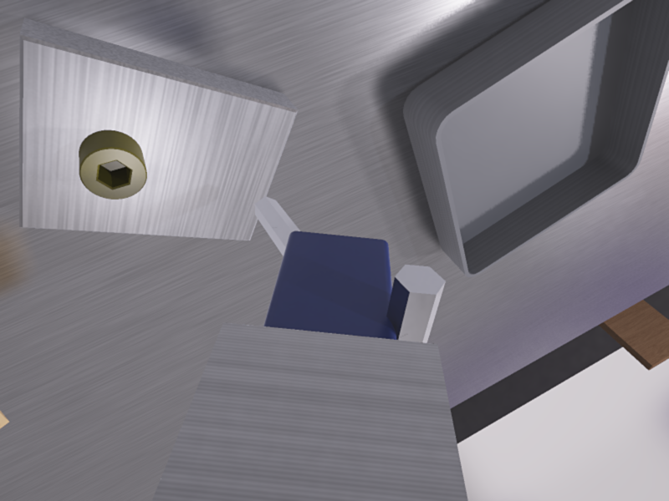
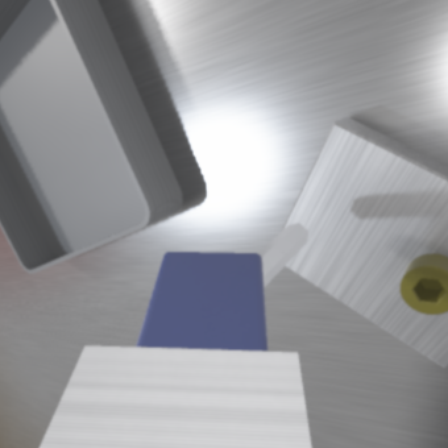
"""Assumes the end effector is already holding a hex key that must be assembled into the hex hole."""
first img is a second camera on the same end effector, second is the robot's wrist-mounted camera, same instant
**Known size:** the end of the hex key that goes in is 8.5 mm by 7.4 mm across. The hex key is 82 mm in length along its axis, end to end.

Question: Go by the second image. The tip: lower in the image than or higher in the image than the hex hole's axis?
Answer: Higher
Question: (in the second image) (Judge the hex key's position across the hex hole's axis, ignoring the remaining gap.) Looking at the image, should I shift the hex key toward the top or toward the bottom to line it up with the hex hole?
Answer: Shift it toward the bottom of the image.
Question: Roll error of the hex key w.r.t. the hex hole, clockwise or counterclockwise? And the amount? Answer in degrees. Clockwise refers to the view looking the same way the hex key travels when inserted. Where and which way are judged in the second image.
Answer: Counterclockwise, 17.0°
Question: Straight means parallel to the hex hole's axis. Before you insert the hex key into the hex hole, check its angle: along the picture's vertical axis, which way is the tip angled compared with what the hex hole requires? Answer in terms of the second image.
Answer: Up
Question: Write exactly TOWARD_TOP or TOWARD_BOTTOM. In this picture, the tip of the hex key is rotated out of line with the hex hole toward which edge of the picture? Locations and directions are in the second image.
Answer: TOWARD_TOP
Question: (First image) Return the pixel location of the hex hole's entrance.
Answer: (114, 175)
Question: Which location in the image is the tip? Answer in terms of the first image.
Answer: (265, 206)
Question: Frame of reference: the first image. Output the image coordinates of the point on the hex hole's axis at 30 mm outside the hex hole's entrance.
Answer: (122, 238)
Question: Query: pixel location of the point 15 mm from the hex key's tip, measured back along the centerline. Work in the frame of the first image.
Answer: (281, 229)
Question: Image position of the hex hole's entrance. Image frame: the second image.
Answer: (429, 291)
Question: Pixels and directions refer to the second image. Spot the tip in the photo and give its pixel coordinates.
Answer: (298, 233)
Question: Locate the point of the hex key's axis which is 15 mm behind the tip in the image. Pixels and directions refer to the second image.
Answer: (277, 253)
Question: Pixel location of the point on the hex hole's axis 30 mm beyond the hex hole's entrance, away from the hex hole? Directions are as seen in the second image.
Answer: (413, 339)
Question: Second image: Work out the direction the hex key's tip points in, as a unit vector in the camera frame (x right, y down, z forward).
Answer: [0.56, -0.47, 0.68]
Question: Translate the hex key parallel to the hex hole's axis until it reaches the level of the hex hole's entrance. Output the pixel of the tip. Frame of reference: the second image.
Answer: (308, 224)
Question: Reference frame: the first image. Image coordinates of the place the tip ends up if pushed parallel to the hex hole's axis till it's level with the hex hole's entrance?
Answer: (256, 190)
